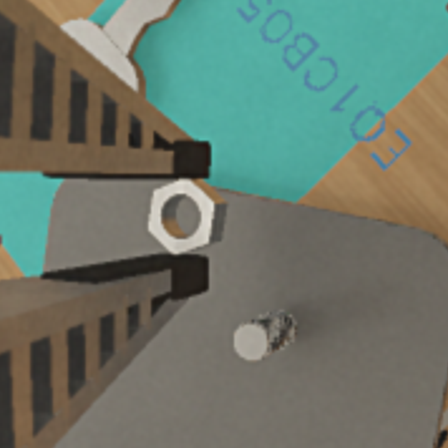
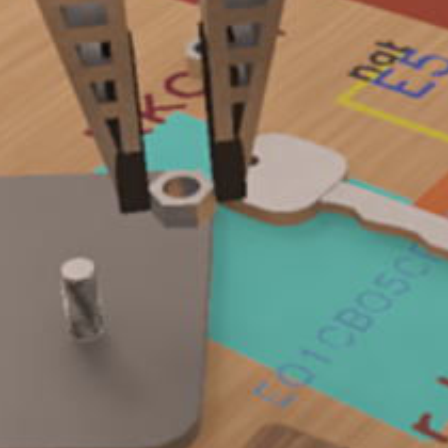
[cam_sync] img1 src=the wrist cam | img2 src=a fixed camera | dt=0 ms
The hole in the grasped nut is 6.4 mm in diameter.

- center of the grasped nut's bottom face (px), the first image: (195, 215)
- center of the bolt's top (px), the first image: (250, 342)
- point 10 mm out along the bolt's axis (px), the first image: (224, 354)
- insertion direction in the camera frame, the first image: [0.23, 0.01, 0.97]
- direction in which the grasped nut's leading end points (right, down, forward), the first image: [0.23, 0.01, 0.97]
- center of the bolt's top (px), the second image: (77, 268)
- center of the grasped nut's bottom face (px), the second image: (183, 212)
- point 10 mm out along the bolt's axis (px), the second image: (70, 219)
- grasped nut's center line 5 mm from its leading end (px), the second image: (181, 187)
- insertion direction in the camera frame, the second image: [0.11, 0.85, 0.51]
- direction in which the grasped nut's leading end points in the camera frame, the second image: [0.11, 0.85, 0.51]
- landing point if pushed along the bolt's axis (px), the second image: (185, 228)
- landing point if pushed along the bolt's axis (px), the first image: (205, 214)
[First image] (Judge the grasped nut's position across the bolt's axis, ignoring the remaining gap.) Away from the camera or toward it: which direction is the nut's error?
Away from the camera.
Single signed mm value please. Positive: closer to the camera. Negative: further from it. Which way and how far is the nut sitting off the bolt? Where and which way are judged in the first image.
-2
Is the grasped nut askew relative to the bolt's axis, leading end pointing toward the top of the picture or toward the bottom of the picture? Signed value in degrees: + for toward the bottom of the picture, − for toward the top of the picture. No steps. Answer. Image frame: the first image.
0
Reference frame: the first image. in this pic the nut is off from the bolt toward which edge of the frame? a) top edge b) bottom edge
a
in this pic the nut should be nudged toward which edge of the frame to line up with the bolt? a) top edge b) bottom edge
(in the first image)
b
